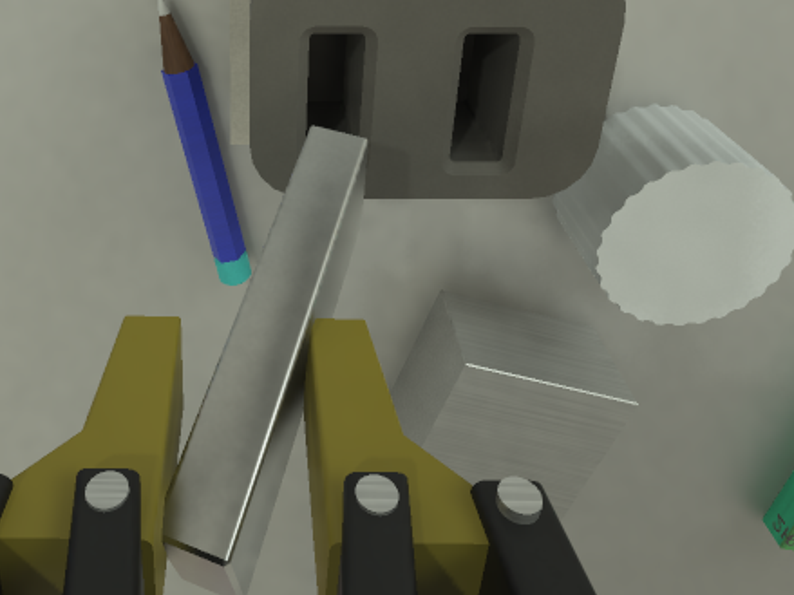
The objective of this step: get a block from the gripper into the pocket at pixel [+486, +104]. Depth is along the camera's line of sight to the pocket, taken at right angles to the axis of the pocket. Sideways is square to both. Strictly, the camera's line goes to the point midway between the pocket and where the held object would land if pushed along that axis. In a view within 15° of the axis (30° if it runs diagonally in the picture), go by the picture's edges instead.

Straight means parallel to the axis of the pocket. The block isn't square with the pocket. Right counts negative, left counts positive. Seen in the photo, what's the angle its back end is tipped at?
28°

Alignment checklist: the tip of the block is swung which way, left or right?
right

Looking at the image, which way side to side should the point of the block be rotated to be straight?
Left

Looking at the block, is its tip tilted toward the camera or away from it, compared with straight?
toward

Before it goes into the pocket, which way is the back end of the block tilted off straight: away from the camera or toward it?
The back end is tilted 15° away from the camera.

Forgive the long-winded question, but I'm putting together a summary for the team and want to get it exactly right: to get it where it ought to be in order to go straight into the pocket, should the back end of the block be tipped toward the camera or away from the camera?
Toward

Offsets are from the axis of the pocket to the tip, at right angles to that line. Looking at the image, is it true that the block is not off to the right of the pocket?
Yes

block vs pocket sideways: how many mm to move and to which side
29.6 mm, right

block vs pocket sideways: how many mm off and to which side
29.6 mm, left
